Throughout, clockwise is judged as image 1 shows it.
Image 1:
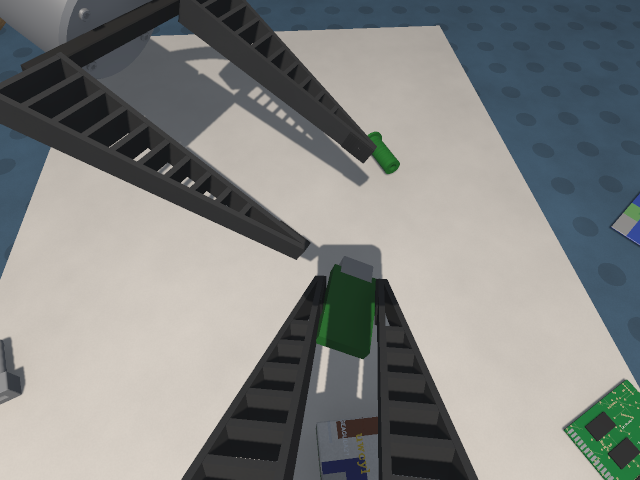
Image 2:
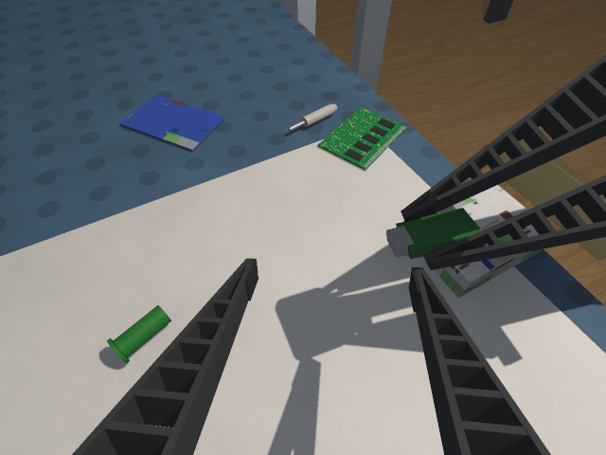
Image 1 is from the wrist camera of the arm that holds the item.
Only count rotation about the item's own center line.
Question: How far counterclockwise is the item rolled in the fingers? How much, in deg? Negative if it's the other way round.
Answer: -20.9

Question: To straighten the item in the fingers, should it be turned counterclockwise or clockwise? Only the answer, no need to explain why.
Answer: Counterclockwise
